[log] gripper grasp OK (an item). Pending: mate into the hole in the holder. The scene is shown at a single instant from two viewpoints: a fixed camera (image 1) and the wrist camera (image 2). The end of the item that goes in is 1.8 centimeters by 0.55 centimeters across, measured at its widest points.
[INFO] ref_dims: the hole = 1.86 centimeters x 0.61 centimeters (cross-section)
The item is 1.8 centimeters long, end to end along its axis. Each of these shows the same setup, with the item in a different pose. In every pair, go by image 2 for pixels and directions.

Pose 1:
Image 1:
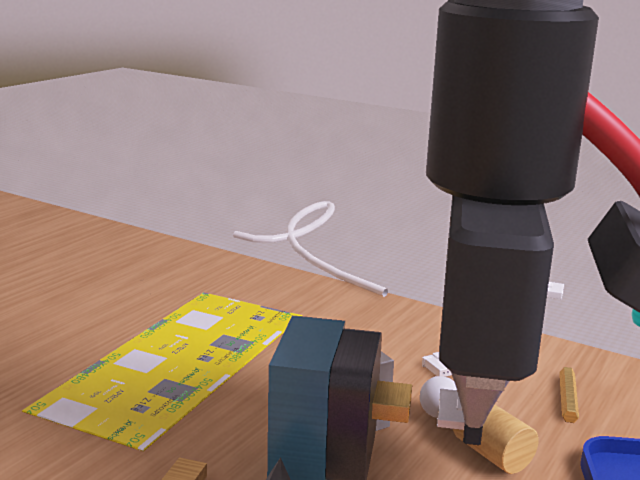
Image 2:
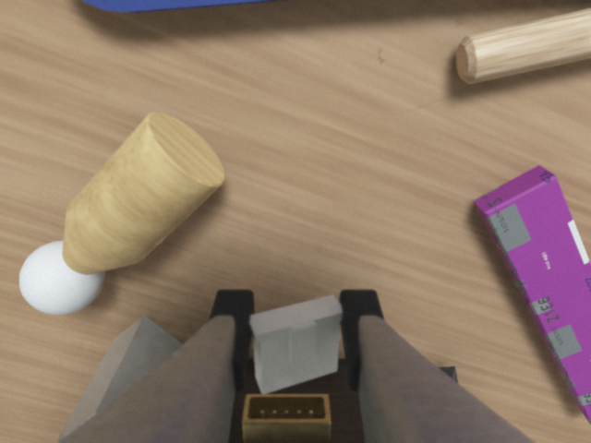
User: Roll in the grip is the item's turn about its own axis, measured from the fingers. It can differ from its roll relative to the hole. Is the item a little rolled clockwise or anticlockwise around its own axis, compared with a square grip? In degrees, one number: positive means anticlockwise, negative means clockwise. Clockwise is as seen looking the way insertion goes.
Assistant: 21

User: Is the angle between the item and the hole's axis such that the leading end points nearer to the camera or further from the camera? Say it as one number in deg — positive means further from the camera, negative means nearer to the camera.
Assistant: 0
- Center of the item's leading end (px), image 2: (296, 374)
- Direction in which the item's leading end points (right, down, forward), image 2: [0.00, 0.89, 0.46]

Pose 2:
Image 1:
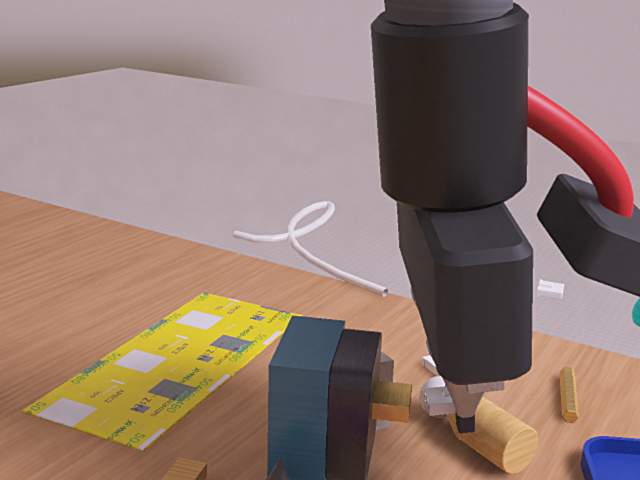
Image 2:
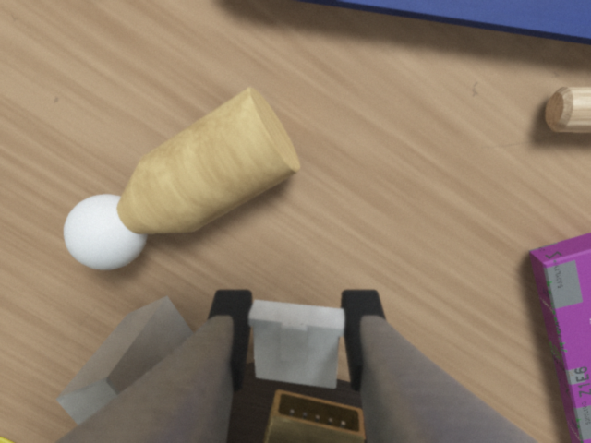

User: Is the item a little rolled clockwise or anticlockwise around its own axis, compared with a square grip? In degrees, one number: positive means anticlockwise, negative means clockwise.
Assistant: -9

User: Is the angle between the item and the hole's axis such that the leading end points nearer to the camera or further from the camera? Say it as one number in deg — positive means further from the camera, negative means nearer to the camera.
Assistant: 9
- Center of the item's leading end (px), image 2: (297, 374)
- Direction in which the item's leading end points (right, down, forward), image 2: [0.00, 0.89, 0.45]

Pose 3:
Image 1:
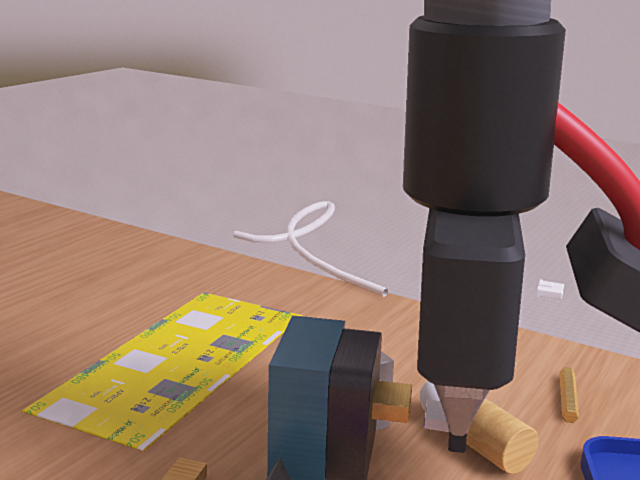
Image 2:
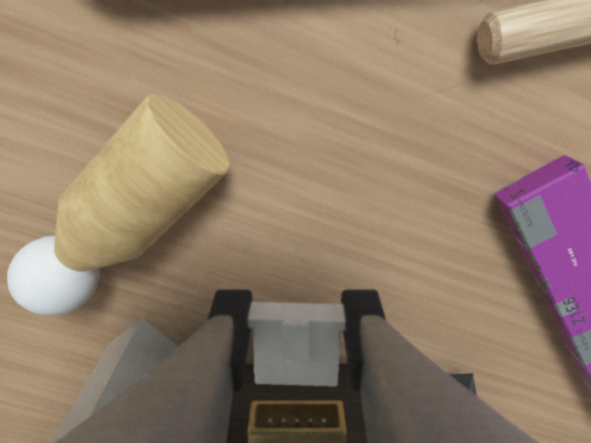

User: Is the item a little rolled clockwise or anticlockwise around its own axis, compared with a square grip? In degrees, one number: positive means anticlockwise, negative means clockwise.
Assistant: -2

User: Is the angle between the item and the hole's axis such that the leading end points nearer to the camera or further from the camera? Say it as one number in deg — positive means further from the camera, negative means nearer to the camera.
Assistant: -3
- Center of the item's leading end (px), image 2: (296, 376)
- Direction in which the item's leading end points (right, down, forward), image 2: [0.00, 0.92, 0.39]

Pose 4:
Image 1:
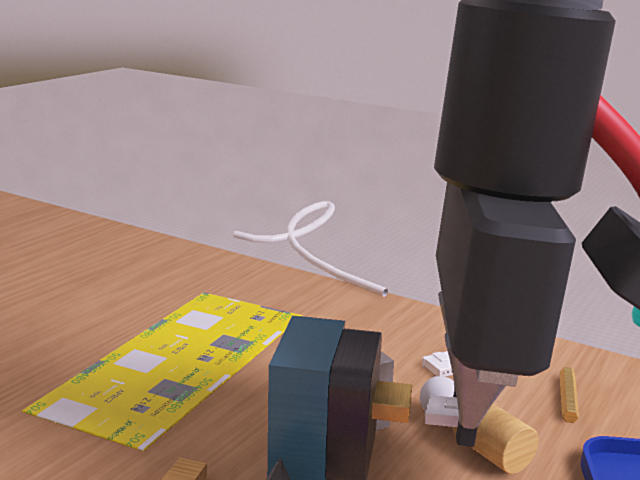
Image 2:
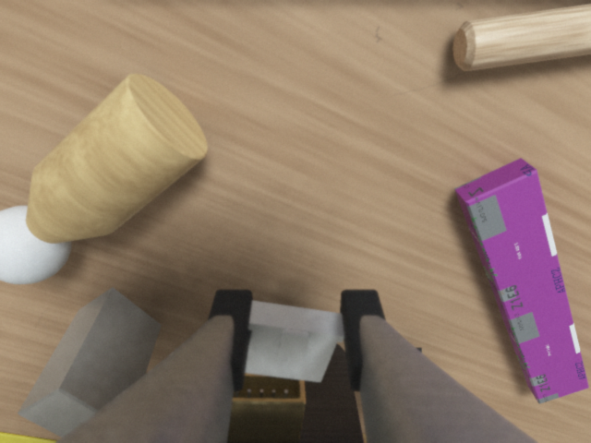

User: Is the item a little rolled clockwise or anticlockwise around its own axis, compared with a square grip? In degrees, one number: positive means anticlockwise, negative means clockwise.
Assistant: -1

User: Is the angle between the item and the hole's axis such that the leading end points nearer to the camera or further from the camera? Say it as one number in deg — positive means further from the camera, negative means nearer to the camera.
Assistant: 4
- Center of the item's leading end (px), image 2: (282, 367)
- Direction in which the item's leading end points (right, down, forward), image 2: [-0.19, 0.80, 0.57]

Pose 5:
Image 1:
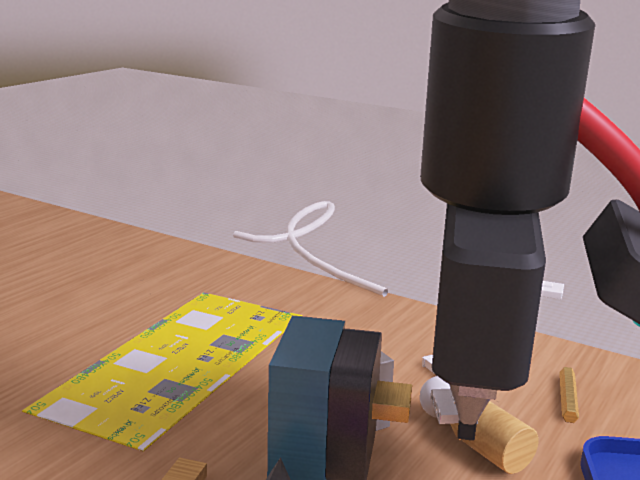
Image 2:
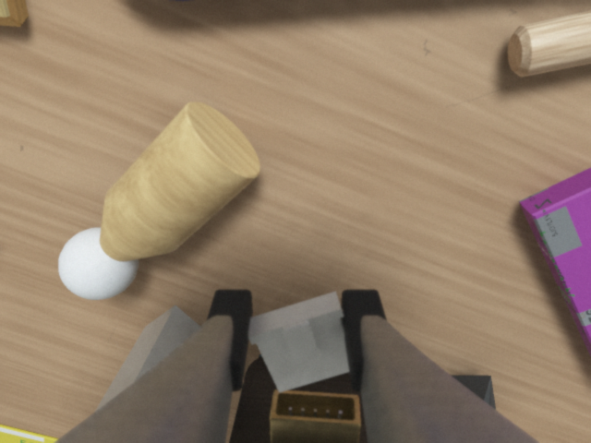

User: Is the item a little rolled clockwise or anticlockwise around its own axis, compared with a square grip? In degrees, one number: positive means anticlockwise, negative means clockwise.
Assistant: 5
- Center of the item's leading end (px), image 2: (316, 372)
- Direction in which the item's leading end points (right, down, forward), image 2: [0.29, 0.86, 0.42]

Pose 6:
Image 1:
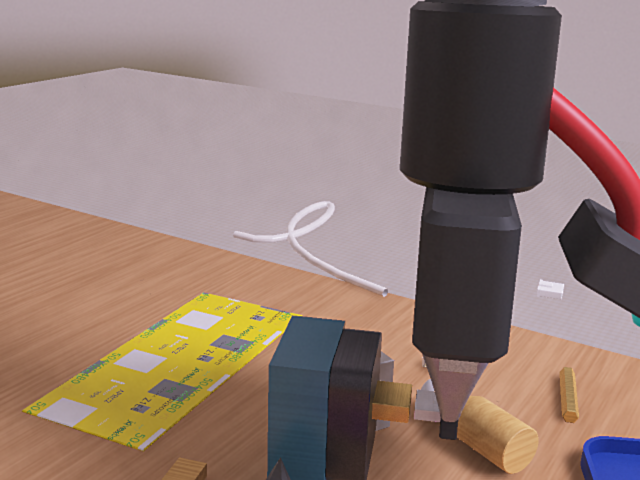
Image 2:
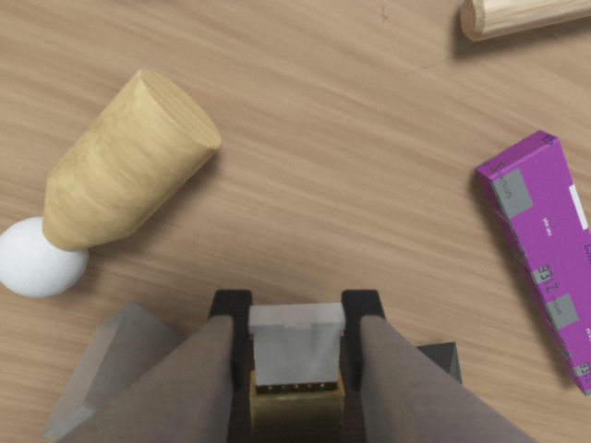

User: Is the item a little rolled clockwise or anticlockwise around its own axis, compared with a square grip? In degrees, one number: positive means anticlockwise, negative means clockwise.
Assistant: 4

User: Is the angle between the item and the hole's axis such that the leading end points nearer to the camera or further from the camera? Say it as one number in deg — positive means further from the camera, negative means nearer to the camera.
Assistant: 0
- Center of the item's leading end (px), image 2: (296, 374)
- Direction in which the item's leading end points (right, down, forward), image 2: [-0.01, 0.89, 0.45]
